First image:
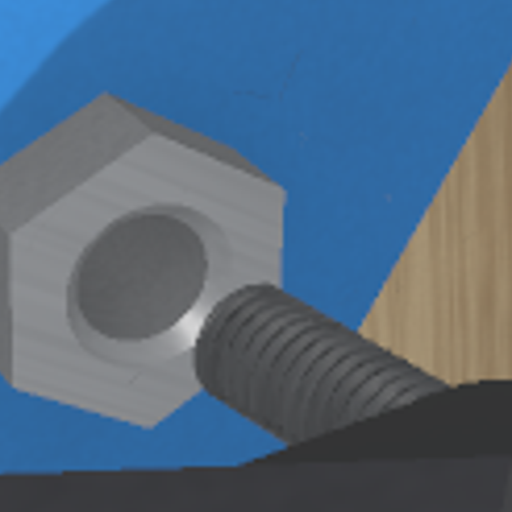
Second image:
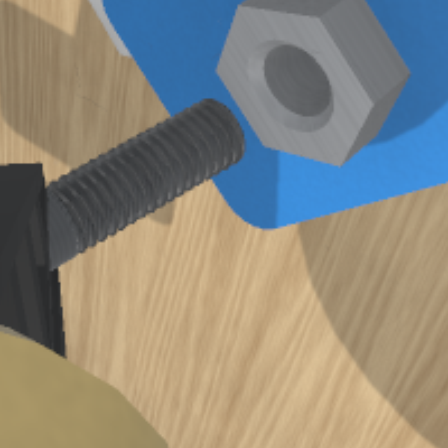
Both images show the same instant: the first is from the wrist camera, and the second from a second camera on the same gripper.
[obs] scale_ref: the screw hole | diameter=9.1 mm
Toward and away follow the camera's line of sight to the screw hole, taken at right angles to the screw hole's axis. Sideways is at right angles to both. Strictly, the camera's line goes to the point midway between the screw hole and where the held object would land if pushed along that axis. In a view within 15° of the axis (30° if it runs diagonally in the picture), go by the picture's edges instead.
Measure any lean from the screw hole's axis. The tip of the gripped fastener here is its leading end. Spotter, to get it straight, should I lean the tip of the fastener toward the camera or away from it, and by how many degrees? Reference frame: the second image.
Away from the camera, 5°

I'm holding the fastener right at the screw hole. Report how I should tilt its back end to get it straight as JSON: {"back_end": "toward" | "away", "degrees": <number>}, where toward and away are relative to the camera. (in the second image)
{"back_end": "toward", "degrees": 5}

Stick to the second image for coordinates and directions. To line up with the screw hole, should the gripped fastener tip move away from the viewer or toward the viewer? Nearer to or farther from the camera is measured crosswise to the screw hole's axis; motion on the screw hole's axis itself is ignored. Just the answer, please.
toward

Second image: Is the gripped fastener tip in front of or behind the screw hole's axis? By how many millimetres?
behind, 1.2 mm

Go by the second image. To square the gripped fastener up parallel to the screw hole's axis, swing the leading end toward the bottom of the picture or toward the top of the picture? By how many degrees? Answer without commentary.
up, 7°

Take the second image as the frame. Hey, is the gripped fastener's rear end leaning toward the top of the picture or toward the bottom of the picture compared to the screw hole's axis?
up

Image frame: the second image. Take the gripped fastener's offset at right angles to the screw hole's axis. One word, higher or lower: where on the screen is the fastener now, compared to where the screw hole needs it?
higher

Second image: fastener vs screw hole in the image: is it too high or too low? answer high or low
high

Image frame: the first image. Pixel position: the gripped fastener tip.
(244, 341)

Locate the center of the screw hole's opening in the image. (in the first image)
(152, 286)

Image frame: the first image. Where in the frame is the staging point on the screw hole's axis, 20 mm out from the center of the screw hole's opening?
(306, 432)

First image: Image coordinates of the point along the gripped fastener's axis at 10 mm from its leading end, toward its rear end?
(348, 404)

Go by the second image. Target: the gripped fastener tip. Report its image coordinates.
(221, 129)

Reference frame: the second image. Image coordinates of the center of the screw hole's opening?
(289, 86)

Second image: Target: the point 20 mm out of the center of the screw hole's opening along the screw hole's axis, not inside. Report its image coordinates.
(171, 178)

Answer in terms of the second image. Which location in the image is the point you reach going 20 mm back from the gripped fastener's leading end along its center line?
(73, 213)

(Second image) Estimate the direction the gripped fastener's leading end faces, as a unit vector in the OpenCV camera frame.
[0.81, -0.43, 0.39]

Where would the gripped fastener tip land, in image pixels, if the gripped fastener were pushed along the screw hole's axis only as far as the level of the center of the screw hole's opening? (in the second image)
(279, 85)

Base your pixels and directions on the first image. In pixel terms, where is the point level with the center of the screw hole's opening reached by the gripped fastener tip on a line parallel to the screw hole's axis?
(169, 271)

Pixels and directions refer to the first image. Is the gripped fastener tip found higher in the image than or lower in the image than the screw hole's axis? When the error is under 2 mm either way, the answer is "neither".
neither
